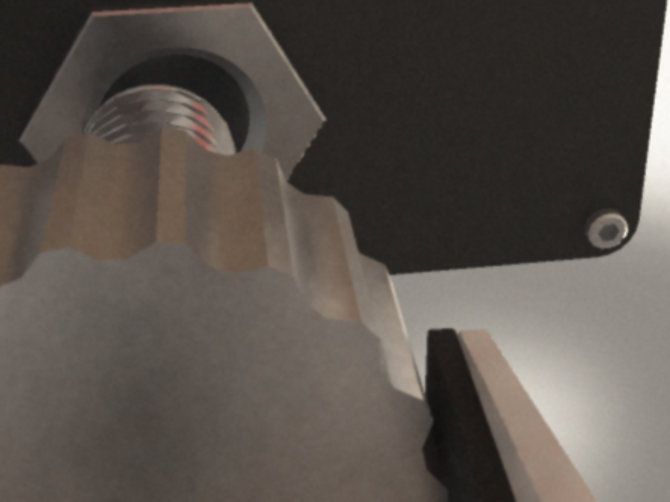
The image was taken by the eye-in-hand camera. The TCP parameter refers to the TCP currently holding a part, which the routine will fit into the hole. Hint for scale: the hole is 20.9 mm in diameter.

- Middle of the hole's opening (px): (175, 131)
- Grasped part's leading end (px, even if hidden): (156, 153)
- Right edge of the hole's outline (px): (251, 117)
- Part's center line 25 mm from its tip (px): (150, 258)
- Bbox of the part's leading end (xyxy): [84, 87, 227, 217]
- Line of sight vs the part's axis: 26°
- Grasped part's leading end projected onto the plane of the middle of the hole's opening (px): (151, 118)
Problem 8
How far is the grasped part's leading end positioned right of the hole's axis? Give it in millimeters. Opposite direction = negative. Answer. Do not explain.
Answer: -2.8
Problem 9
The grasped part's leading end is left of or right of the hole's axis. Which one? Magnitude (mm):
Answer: Left, 2.8 mm
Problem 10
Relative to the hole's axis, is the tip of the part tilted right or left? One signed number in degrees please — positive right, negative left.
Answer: 5
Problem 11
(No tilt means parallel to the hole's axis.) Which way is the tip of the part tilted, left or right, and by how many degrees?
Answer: Right, 5 degrees
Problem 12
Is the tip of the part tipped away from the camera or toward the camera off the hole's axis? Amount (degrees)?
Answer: Away, 5°
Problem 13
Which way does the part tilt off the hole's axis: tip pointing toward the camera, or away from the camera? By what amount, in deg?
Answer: Away, 5°
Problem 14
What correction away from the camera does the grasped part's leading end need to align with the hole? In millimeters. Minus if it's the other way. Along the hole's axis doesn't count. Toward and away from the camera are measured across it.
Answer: 2.6
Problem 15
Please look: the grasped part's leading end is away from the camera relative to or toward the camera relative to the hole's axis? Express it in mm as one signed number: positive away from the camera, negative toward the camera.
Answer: -2.6
